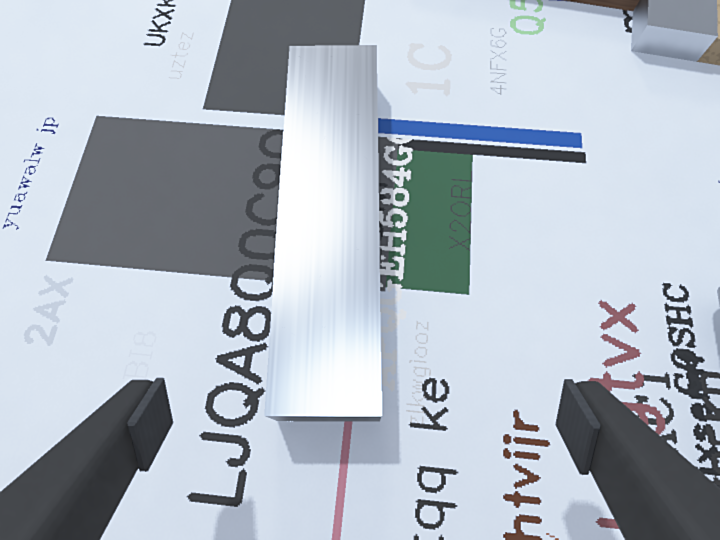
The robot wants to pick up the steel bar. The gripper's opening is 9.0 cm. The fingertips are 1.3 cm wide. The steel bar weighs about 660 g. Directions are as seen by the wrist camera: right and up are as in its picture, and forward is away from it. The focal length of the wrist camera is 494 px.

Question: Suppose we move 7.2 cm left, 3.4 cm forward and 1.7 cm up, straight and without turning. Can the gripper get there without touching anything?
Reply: No.

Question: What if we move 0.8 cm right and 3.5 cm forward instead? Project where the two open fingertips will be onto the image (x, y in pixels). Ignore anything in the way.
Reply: (240, 369) and (538, 370)

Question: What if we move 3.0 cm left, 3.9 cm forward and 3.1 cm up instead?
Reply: (123, 268) and (412, 267)

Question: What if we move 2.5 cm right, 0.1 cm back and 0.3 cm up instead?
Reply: (276, 387) and (670, 388)

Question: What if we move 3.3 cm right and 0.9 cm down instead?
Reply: (312, 436) and (703, 438)

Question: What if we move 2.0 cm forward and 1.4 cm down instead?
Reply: (197, 433) and (529, 434)

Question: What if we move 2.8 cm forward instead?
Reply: (207, 374) and (519, 375)

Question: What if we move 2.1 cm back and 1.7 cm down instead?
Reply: (126, 520) and (604, 524)
